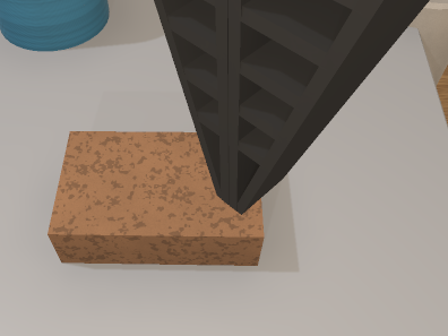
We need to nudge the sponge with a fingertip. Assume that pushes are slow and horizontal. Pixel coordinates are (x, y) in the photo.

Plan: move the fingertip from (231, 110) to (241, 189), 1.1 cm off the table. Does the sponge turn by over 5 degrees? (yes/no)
yes
